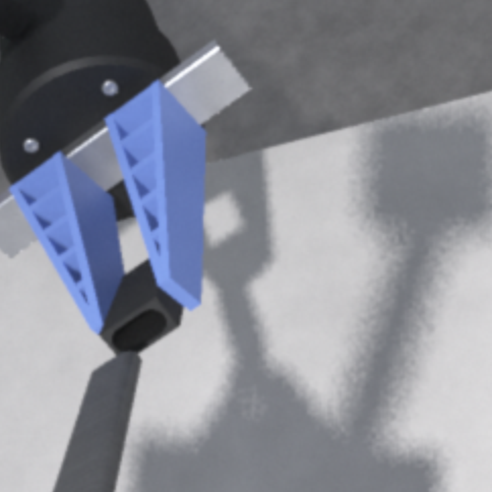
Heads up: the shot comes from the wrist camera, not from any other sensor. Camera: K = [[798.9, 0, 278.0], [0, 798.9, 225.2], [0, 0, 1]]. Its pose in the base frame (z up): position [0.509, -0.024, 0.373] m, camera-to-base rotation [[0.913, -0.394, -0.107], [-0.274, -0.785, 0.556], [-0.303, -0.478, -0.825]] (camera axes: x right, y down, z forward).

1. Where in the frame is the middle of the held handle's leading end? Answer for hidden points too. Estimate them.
(118,362)
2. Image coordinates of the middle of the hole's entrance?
(139,331)
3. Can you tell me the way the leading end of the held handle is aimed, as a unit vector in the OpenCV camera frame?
[-0.06, -0.31, 0.95]
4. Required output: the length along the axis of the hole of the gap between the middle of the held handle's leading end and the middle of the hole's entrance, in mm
9.3
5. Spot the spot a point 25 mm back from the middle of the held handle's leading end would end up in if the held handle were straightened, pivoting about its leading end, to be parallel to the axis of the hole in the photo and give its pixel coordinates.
(100,414)
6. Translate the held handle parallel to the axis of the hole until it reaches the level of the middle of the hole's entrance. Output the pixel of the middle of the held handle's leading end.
(123,345)
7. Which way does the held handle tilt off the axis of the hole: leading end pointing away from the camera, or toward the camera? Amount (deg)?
1° away
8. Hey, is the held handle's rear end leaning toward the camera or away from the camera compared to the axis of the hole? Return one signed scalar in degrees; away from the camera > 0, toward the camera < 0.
-1
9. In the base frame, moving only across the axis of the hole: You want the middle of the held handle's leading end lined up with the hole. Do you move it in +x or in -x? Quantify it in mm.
5.7 mm +x
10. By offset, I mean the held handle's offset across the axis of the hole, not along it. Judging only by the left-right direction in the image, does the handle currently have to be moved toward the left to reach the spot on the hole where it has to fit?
No
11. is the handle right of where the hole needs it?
no
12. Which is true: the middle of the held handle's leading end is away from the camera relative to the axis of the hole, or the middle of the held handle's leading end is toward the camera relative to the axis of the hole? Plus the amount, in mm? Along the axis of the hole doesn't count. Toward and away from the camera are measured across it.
5.4 mm away
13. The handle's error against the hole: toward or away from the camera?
Away
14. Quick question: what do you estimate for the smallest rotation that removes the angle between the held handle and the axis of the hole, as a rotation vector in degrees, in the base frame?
[0, -1, -2]
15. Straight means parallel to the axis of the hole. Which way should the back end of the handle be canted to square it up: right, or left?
It should be canted left.
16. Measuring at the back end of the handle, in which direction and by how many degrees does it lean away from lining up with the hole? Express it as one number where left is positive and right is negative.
-2°
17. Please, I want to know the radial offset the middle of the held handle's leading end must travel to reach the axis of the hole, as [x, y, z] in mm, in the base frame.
[5.7, 1.3, 1.6]
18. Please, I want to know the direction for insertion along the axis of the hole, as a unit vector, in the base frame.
[0.00, 0.79, -0.62]
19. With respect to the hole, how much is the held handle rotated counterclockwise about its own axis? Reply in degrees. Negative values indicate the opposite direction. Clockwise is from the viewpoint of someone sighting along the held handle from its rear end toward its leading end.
-4
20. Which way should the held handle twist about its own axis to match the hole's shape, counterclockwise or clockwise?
Counterclockwise
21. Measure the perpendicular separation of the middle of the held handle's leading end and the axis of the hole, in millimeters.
6.1
